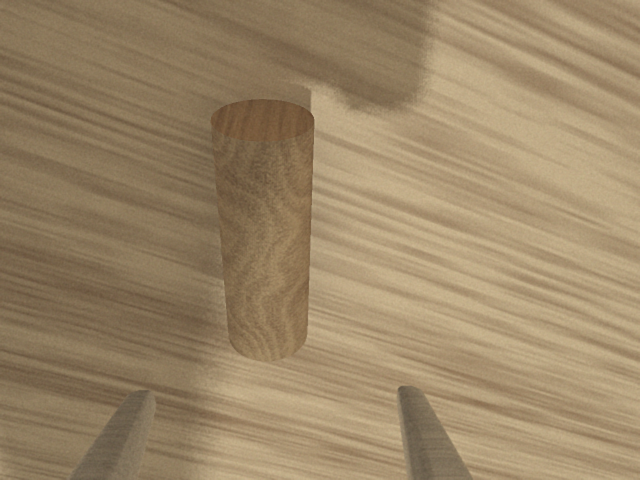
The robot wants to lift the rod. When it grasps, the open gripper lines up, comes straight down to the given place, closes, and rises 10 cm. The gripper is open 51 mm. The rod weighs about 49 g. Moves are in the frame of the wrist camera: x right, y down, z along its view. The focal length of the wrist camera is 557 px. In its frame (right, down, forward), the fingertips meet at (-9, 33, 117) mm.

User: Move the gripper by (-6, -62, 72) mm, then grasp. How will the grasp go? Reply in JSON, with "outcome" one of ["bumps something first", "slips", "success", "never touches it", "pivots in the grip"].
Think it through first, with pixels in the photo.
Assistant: Open fingertips: (201, 155) and (351, 153)
Their height above the table: 13 mm
Way in: clear.
The fingers overlap it by 20 mm from their tips.
Width at the pads: 33 mm
Once gripped, the pads press on it about 5° from head-on.
Weight: about 49 g
Center of mass: (265, 239), 34 mm horizontally from the middle of where it's gripped
The pads can hold that.
Answer: {"outcome": "success"}

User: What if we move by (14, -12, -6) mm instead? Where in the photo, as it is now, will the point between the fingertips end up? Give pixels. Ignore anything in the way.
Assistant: (345, 344)

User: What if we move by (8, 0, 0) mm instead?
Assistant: (313, 397)

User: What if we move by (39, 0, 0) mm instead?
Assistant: (462, 396)
